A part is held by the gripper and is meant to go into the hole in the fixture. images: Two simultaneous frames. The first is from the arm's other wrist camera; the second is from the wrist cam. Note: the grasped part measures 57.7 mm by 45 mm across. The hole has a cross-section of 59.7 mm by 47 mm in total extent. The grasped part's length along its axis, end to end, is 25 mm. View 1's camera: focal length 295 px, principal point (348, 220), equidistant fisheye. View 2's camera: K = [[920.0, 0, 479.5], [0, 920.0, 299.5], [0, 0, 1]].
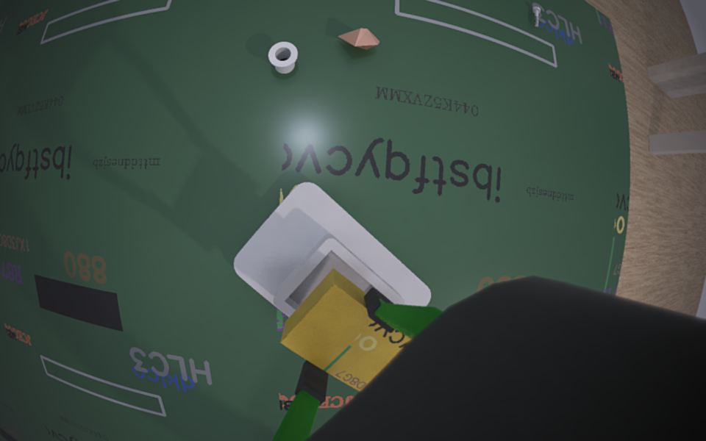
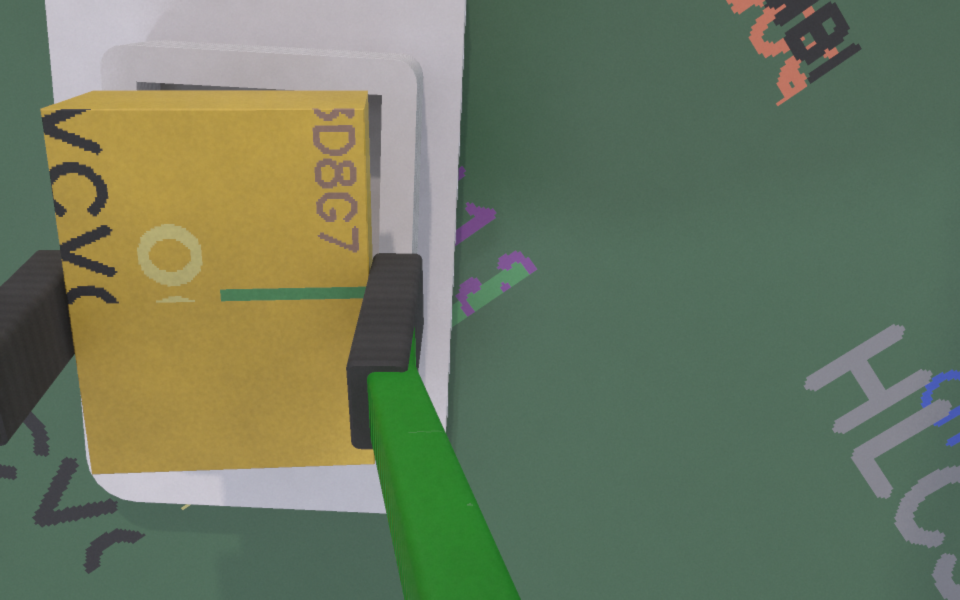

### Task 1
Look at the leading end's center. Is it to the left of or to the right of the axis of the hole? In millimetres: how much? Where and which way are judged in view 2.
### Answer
right, 2.2 mm
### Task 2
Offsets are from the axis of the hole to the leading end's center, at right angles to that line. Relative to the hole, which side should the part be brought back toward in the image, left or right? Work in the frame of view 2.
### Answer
Left
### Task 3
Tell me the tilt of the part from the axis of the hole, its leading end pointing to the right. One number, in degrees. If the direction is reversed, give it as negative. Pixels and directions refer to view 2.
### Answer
-5
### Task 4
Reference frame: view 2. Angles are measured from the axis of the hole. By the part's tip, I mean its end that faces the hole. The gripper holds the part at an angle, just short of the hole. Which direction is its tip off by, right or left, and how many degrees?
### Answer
Left, 5 degrees
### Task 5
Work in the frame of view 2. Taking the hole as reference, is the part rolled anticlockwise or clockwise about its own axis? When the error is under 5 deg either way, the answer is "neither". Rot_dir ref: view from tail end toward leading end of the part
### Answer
neither
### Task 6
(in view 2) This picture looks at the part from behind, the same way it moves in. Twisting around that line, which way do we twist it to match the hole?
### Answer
Clockwise.
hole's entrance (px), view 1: (340, 303)
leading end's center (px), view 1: (346, 322)
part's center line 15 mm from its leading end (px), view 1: (347, 335)
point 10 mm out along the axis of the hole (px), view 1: (342, 309)
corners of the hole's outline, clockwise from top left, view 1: (331, 249), (395, 304), (349, 350), (284, 301)
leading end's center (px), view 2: (244, 256)
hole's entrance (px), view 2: (262, 239)
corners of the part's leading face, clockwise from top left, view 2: (93, 90), (367, 90), (376, 401), (132, 408)
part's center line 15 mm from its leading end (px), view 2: (231, 282)
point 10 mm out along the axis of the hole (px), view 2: (250, 252)
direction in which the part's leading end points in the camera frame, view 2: [-0.09, -0.32, 0.94]
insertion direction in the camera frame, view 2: [0.00, -0.31, 0.95]
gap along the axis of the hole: 23.0 mm
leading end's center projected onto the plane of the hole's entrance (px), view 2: (272, 225)
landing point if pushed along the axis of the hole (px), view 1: (342, 308)
